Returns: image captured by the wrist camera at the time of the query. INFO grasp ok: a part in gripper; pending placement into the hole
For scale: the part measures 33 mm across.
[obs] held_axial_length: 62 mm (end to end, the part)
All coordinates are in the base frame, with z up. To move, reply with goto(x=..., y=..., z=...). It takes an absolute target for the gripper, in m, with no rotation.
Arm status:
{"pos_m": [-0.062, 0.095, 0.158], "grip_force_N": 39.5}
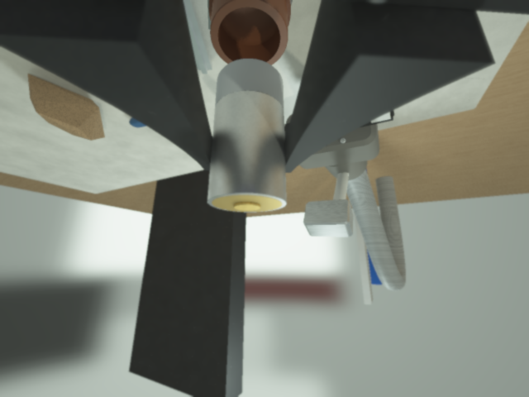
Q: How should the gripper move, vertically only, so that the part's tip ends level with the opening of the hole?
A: goto(x=-0.062, y=0.095, z=0.128)

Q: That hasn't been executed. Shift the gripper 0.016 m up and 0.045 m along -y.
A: goto(x=-0.062, y=0.050, z=0.174)
